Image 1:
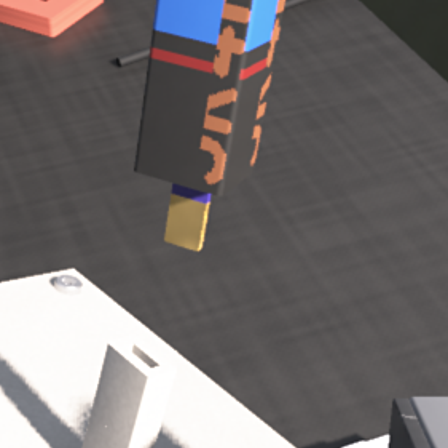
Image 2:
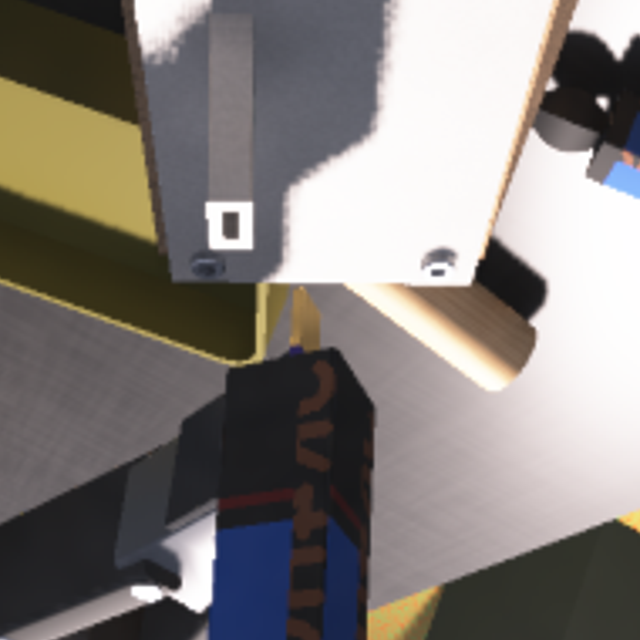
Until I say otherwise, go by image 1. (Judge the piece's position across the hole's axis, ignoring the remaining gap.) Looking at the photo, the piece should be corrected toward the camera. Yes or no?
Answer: Yes
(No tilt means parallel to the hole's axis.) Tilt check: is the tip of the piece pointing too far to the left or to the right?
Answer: right
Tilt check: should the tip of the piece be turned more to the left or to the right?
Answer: left
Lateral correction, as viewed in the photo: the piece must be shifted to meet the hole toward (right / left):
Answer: Left
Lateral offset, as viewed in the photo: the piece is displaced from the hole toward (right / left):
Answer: Right
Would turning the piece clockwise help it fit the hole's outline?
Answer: Yes.
